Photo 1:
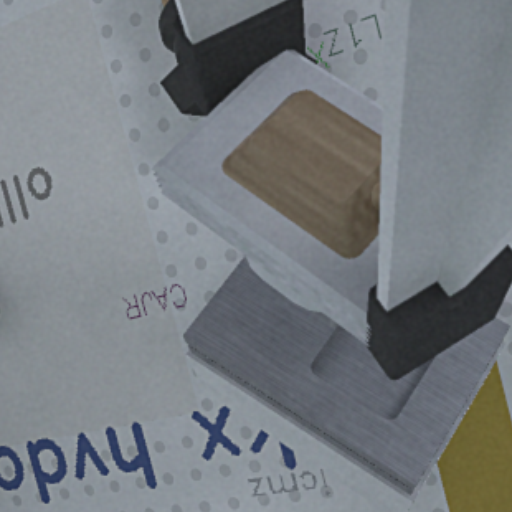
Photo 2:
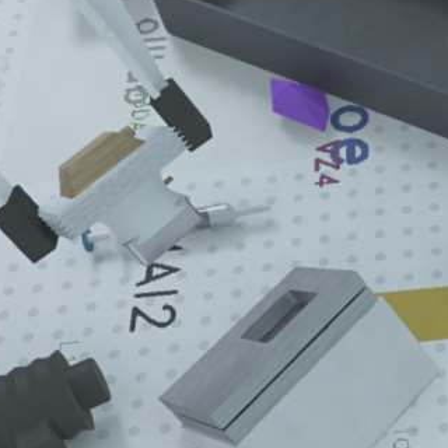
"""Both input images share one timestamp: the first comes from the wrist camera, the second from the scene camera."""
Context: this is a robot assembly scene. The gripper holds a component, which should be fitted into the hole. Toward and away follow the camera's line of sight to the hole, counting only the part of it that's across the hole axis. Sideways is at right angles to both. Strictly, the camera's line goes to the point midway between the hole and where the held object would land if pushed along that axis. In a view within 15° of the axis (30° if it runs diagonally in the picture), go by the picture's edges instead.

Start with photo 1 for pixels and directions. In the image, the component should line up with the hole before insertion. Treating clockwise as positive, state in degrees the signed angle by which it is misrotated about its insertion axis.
+6°

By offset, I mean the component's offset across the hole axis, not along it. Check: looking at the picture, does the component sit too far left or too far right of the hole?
Too far left

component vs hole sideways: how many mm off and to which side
15 mm, left

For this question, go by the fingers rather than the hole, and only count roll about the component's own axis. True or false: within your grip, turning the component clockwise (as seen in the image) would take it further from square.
False

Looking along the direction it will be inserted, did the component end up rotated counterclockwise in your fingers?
Yes

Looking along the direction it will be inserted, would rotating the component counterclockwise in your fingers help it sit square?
No

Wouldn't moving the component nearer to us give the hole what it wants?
Yes

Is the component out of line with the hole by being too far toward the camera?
No

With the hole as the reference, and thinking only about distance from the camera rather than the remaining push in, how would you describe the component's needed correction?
Closer to the camera
